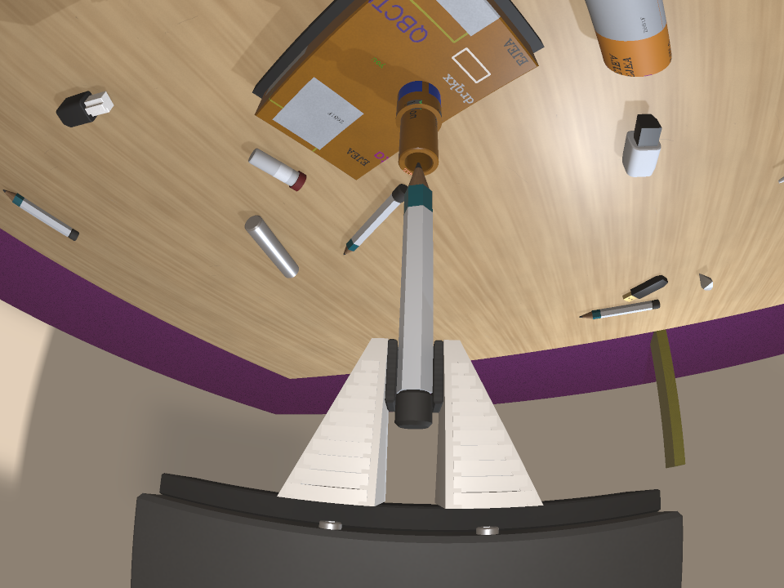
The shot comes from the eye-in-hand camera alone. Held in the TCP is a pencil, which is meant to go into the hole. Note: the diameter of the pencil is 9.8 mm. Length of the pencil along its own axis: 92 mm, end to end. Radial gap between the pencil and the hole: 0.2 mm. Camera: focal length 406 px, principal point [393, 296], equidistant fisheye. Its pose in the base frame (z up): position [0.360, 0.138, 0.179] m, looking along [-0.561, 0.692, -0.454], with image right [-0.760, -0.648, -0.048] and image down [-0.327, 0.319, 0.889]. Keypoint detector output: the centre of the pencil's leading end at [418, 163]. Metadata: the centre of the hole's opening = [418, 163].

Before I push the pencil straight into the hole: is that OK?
Yes. It's lined up and straight, so guide it straight in.
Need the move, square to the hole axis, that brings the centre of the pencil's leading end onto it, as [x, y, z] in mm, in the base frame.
[0.0, 0.0, 0.0]
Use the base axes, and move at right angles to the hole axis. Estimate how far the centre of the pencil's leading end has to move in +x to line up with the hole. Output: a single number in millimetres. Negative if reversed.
0.0
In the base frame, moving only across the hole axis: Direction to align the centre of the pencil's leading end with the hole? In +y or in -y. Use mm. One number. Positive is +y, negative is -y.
0.0
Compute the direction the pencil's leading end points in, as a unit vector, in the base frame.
[0.00, 0.00, -1.00]
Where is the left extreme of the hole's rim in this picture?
[404, 162]
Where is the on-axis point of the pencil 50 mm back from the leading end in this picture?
[416, 282]
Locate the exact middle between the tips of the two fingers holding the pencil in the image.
[415, 347]
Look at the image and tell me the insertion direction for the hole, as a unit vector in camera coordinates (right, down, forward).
[0.05, -0.89, 0.45]
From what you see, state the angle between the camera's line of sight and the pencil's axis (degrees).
44 degrees
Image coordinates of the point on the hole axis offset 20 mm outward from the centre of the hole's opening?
[417, 204]
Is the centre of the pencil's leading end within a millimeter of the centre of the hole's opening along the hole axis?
Yes
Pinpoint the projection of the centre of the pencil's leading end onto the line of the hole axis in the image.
[418, 163]
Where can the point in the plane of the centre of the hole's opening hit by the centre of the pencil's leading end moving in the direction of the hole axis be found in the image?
[418, 163]
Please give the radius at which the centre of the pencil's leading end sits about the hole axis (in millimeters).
0.1 mm
